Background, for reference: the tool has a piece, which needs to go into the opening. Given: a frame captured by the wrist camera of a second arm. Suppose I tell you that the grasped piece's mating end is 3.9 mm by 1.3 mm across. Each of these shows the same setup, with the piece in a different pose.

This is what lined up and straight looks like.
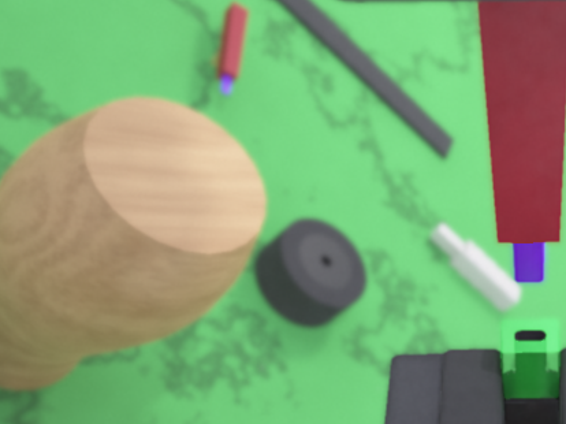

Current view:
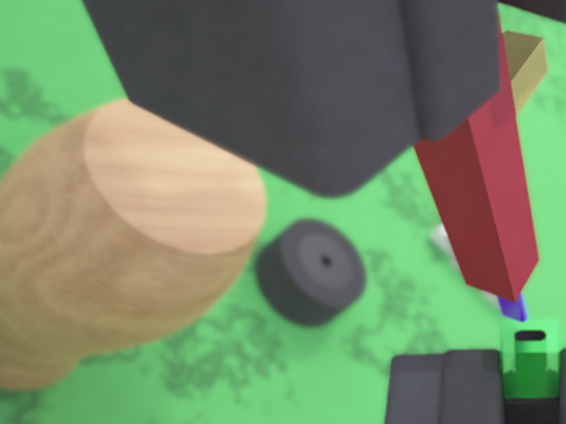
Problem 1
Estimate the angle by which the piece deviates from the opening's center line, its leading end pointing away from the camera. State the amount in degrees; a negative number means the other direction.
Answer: 5

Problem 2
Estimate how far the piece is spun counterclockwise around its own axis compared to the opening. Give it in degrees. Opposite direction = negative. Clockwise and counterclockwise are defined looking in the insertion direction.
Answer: -28

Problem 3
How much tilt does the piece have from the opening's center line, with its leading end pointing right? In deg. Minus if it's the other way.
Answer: 7

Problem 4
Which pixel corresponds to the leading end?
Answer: [514, 315]

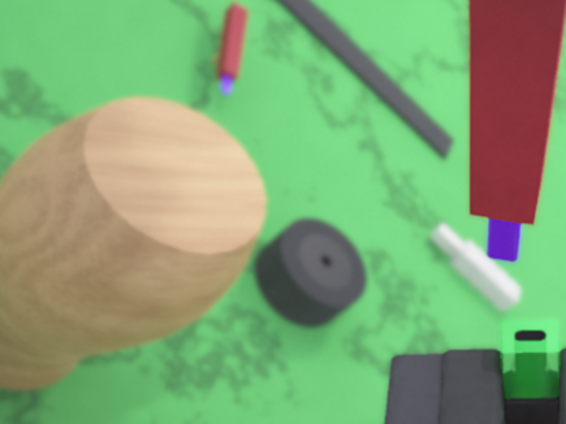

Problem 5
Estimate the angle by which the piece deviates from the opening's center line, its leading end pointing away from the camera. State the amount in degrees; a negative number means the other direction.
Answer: 3

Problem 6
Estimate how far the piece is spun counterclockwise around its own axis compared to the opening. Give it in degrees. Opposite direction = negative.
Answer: -9

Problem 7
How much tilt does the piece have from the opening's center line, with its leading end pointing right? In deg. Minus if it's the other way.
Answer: -5

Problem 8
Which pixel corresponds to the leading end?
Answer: [502, 256]

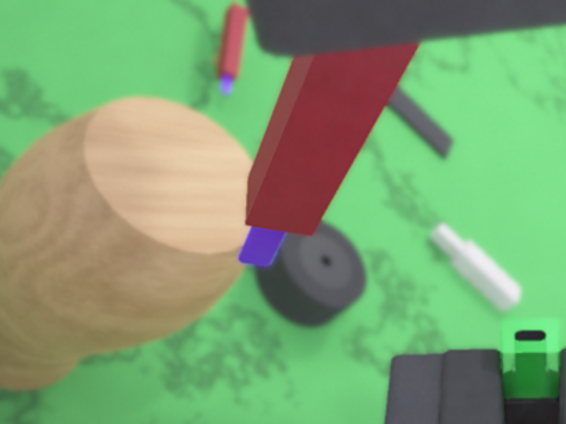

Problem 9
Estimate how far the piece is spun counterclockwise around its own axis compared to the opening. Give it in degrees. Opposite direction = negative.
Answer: 13

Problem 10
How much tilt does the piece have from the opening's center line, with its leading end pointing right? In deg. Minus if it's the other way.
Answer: -29

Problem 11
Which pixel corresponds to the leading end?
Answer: [254, 260]

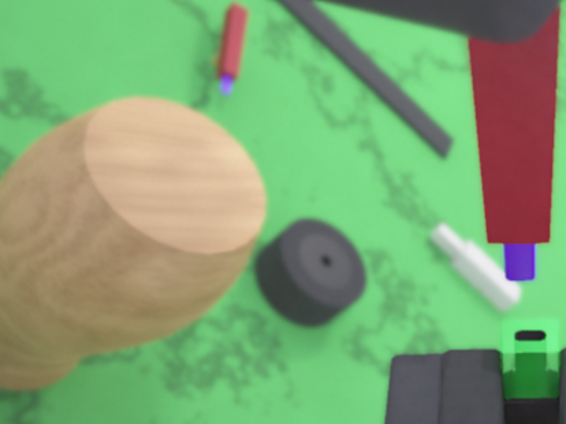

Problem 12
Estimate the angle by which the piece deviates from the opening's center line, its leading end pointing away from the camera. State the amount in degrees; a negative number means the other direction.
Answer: 2

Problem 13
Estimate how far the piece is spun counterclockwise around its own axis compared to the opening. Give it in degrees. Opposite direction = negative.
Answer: -1

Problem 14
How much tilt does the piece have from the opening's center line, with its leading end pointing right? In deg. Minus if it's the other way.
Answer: 0

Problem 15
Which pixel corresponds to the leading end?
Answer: [520, 277]

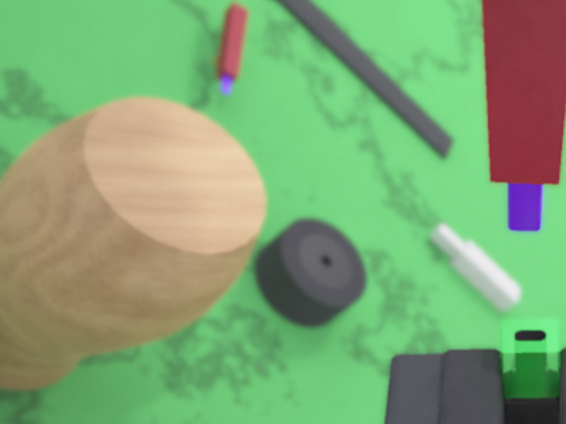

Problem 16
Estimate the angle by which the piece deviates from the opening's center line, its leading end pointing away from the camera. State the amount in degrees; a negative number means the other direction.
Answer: 2

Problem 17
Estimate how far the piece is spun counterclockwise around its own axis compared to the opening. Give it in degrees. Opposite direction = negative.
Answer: -3

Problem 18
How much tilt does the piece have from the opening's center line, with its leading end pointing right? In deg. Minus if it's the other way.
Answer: -2

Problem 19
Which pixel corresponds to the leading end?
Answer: [524, 227]

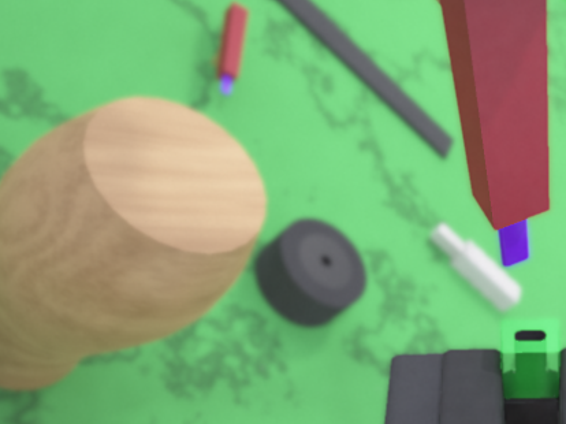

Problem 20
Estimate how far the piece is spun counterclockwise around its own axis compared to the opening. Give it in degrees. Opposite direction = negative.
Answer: 25

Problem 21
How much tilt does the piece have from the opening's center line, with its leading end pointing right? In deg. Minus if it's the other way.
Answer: 2

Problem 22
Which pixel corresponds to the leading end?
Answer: [515, 260]

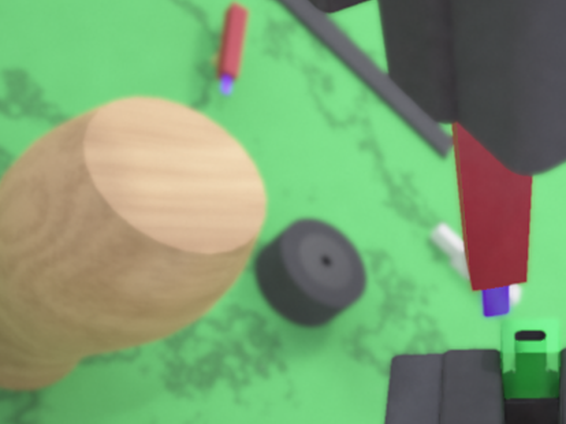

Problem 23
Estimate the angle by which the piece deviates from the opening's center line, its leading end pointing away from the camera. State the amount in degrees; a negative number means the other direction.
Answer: 3

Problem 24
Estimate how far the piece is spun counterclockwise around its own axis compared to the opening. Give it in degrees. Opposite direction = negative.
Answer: 11

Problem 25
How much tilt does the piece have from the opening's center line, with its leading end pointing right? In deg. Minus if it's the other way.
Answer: -1

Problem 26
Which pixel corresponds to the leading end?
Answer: [496, 312]
